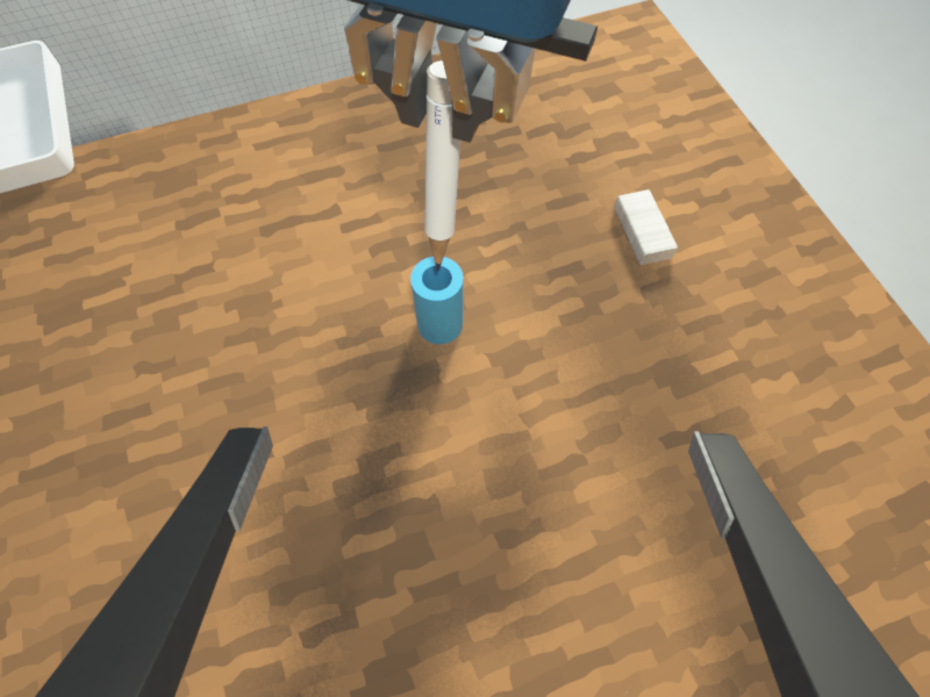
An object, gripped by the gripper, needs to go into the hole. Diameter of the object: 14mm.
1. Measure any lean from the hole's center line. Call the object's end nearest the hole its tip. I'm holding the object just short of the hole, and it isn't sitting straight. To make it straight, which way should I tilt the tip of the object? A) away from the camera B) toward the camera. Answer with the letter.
A
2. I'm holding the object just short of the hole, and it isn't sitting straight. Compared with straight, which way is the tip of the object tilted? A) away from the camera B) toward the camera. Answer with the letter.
B
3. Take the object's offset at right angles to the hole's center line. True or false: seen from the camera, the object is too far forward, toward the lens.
True
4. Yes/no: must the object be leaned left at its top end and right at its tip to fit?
yes
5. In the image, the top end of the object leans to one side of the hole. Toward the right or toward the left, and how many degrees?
Toward the right, 4°
